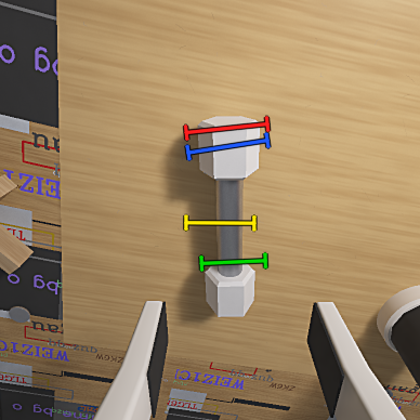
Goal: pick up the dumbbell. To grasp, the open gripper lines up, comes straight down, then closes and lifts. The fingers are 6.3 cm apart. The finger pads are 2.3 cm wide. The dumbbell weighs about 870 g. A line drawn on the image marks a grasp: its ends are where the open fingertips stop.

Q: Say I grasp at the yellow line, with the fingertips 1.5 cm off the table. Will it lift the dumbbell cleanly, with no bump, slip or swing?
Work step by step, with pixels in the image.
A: Open fingertips: [186, 222] and [254, 223]
Way in: clear.
The fingers overlap it by 1.8 cm from their tips.
Width at the pads: 2.4 cm
Once gripped, the pads press on it head-on.
Weight: about 870 g
Center of mass: [229, 224], 0.2 cm horizontally from the middle of where it's gripped
The pads can hold that.
Answer: Yes.
